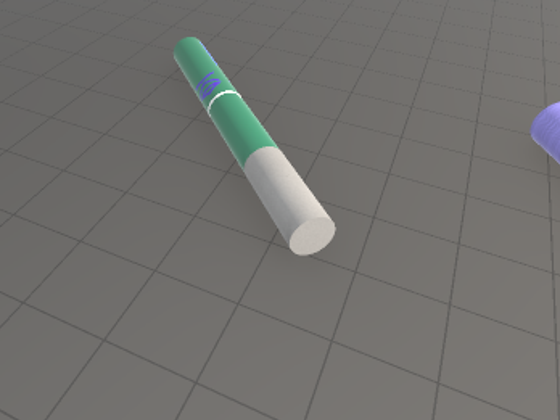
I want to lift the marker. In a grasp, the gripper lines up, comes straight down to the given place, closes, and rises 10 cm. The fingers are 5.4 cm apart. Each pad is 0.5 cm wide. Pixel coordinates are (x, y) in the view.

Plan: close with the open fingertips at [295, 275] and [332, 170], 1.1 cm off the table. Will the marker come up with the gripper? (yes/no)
no
